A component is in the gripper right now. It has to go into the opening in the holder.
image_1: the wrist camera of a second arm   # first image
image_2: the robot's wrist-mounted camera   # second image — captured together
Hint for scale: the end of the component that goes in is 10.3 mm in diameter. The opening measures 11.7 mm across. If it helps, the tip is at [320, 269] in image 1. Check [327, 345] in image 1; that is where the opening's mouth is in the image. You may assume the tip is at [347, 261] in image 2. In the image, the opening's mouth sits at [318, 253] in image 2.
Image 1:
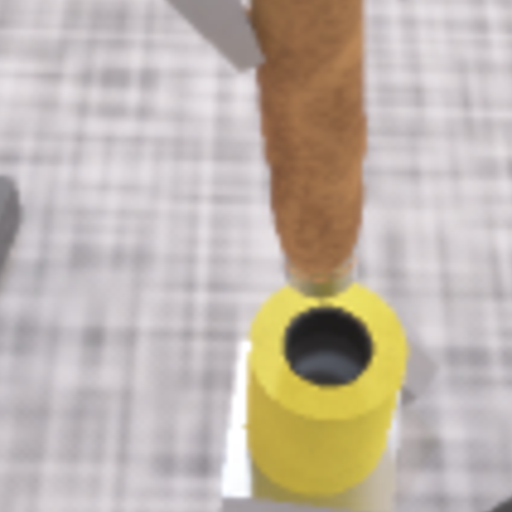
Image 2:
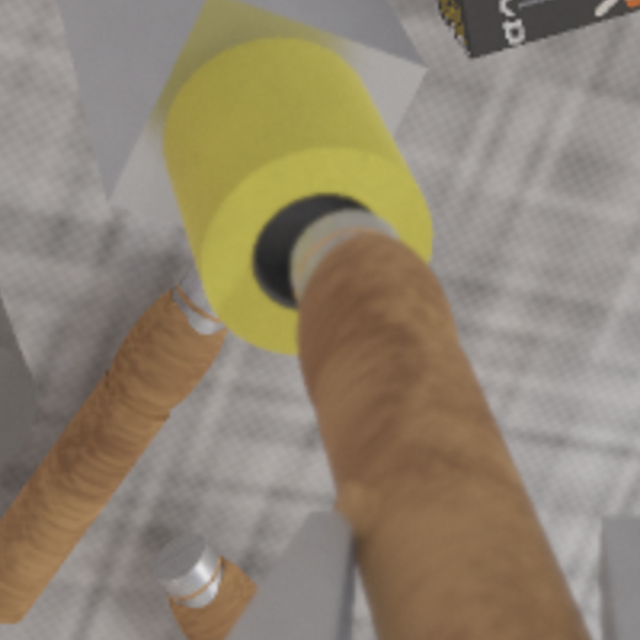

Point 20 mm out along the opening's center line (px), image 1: [340, 266]
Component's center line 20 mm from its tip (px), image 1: [315, 171]
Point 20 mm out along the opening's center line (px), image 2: [368, 372]
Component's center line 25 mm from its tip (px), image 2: [396, 400]
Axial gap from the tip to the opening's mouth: 11.0 mm
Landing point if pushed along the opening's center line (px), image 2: [320, 200]
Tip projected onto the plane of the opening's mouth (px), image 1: [314, 312]
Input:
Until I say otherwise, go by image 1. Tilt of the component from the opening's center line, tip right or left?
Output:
Right
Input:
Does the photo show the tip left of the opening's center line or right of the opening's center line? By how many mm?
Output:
Left, 2.5 mm
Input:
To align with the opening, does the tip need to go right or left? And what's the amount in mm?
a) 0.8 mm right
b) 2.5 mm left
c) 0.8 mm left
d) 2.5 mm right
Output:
d
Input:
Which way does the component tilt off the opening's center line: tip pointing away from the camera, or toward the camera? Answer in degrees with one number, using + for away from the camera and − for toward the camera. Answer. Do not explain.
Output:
-3
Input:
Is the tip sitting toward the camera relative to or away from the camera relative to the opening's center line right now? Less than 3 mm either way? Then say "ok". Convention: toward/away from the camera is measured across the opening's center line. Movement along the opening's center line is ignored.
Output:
Away
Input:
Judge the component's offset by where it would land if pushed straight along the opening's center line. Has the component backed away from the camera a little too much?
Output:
Yes
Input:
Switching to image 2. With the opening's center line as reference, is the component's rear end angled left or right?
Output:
Left
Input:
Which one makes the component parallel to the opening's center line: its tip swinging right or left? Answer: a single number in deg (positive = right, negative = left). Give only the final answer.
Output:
-2
